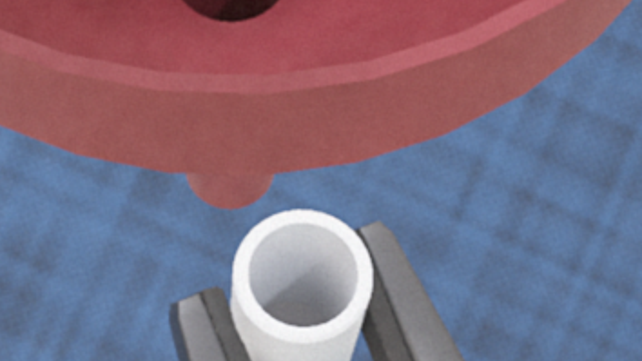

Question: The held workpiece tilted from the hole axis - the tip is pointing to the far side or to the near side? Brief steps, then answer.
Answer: If it were straight, the held workpiece would be seen about 21° from end-on
It's seen about 20° from end-on
Its back end leans 21 - 20 = 1° to the near side, so its tip points to the far side
Answer: far side

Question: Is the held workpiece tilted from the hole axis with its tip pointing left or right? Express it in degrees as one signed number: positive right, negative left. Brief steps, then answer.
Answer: Tip at (229, 166)
30 mm back along its center line: (230, 20)
If it were straight, that would be at (239, 8)
The difference has a component of 7.1 px left
At about 14.6 px/mm, that's 7.1 / 14.6 = 0.5 mm
Its back end leans asin(0.5 / 30) = 1° that way, so its tip points right
Answer: 1

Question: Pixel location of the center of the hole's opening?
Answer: (303, 274)

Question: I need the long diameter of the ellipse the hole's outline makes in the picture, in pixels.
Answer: 112 px

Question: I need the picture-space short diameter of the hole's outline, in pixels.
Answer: 105 px

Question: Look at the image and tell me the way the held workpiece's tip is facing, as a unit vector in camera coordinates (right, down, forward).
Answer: [0.03, 0.30, 0.95]

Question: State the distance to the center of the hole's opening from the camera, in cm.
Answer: 18.4 cm

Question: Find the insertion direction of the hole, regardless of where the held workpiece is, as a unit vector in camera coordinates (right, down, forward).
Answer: [0.01, 0.33, 0.95]

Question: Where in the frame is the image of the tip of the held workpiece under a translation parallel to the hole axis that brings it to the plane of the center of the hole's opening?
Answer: (223, 270)
